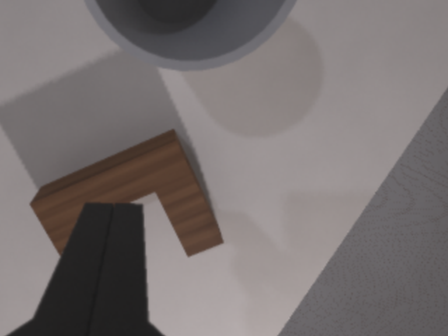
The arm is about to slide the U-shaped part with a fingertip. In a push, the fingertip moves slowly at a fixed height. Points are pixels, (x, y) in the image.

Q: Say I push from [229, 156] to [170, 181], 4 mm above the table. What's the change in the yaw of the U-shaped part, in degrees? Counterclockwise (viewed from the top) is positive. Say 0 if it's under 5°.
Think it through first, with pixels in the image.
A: In the image, it goes mostly left.
The center of mass is at [125, 205]. Projected to the push's height, it's at [126, 200].
The push's line passes through the center of mass.
Pushing left, through the center of mass, slides it with almost no turn.
Answer: 0
